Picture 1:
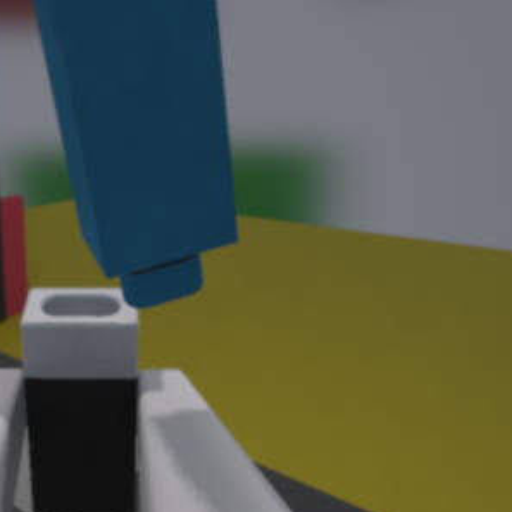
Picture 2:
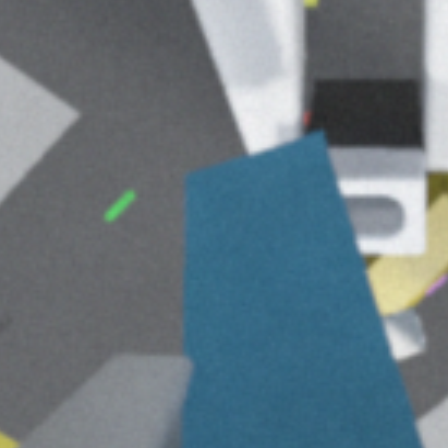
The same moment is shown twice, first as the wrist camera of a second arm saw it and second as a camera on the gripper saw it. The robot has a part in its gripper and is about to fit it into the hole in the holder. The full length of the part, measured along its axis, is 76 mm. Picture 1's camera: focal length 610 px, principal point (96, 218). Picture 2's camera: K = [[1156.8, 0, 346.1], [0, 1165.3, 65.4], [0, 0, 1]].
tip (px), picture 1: (163, 292)
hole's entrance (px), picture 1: (81, 304)
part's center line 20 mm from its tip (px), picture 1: (140, 138)
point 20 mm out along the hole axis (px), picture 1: (78, 167)
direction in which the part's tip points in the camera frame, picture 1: [0.17, 0.90, 0.41]
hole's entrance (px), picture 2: (361, 216)
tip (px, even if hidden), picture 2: (266, 177)
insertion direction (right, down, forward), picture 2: [0.04, -0.34, 0.94]
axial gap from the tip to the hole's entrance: 6.3 mm
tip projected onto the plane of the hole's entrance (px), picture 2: (271, 154)
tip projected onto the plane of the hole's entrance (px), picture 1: (162, 336)

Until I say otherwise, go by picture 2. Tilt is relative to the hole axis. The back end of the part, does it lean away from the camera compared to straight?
No

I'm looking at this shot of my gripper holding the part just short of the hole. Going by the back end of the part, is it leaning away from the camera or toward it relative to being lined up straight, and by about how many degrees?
Toward the camera, 5°

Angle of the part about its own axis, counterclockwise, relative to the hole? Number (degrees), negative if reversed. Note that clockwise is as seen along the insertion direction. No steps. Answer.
+16

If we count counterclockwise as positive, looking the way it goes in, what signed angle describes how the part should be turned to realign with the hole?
-16°

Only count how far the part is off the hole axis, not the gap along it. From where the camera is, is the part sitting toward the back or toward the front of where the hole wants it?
front

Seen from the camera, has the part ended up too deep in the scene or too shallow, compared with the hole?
Too shallow

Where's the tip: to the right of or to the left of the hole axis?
left

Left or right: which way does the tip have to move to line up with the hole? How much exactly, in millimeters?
right, 11.8 mm

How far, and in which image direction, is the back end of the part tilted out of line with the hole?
9° to the right

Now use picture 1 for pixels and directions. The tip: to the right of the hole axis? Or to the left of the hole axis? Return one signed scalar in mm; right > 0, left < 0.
+10.8

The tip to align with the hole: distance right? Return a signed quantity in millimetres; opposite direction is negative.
-10.8
